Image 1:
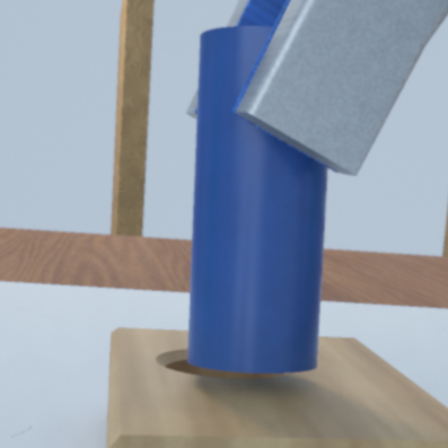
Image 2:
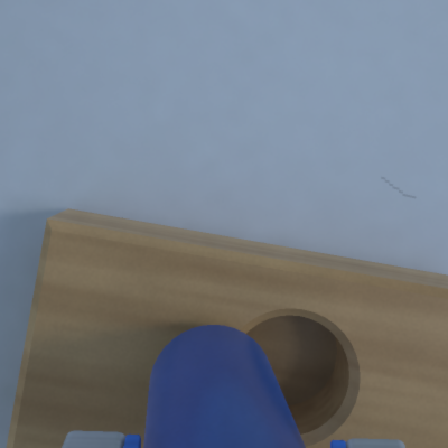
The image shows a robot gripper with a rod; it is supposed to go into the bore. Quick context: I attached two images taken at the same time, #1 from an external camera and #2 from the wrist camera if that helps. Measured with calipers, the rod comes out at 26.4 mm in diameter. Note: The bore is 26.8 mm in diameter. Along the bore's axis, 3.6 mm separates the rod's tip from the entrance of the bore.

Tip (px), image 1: (252, 363)
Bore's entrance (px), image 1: (225, 362)
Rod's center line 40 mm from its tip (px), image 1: (261, 164)
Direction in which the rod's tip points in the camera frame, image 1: [-0.05, 0.99, 0.11]
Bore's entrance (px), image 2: (290, 378)
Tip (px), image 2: (211, 386)
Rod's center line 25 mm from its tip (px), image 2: (219, 436)
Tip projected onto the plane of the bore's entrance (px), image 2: (212, 380)
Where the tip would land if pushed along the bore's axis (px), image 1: (251, 380)

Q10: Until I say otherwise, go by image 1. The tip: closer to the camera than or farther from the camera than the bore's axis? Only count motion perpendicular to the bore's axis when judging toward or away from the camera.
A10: Closer

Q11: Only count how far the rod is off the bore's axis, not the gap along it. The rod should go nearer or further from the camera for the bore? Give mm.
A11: Further, 16.0 mm.

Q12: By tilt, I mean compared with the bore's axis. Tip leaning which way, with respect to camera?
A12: Toward the camera.

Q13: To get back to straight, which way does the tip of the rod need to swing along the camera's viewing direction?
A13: Away from the camera

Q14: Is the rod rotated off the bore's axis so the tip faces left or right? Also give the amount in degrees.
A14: Right, 1 deg

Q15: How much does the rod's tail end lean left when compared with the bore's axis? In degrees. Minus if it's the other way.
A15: 1

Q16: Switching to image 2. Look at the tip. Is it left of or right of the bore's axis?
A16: Left

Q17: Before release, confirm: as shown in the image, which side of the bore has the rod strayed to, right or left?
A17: Left

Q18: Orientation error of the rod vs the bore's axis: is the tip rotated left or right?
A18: Left

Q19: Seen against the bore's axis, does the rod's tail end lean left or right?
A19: Right
